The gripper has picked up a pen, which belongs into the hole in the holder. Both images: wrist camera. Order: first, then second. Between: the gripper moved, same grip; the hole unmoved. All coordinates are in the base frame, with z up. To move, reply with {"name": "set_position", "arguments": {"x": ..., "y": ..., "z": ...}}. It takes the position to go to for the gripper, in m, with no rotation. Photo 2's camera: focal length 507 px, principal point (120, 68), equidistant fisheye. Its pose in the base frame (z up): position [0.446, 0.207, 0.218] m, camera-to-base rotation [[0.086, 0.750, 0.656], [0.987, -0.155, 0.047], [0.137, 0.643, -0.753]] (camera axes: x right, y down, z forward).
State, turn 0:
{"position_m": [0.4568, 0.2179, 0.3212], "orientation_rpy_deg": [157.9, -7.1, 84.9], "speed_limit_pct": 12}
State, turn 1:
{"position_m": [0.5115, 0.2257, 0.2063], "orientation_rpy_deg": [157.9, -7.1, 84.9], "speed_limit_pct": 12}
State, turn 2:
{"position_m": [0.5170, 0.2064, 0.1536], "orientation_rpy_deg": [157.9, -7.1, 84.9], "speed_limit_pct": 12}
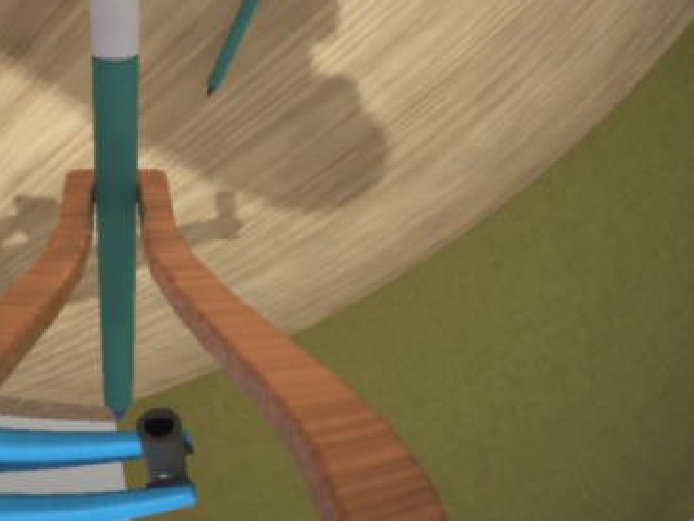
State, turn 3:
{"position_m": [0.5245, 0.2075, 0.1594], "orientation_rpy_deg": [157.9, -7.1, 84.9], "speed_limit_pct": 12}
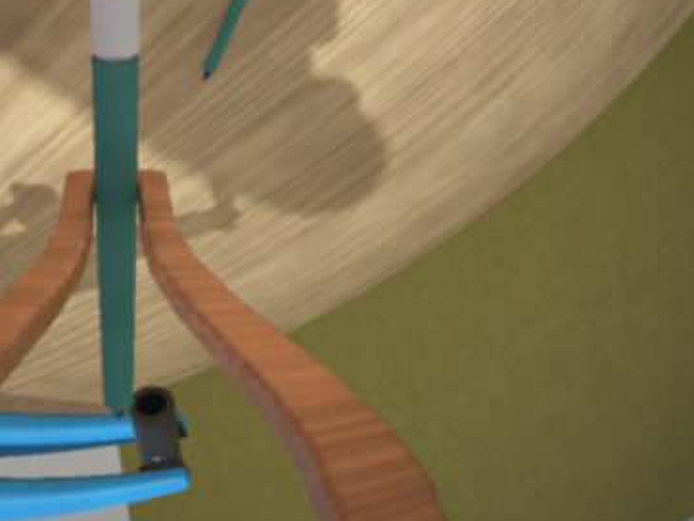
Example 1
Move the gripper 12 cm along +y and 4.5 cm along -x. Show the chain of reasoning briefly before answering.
Now at [0.5245, 0.2075, 0.1594]
Move by [-0.0450, 0.1200, 0.0000]
x: 0.5245 - 0.0450 = 0.4795
y: 0.2075 + 0.1200 = 0.3275
z: 0.1594 + 0.0000 = 0.1594
Answer: {"name": "set_position", "arguments": {"x": 0.4795, "y": 0.3275, "z": 0.1594}}
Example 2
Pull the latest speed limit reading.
12%
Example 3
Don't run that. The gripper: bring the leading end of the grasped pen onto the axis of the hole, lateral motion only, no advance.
{"name": "set_position", "arguments": {"x": 0.5267, "y": 0.2169, "z": 0.1543}}
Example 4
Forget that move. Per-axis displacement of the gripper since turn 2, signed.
[0.0075, 0.0011, 0.0058]
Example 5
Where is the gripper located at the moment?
[0.5245, 0.2075, 0.1594]
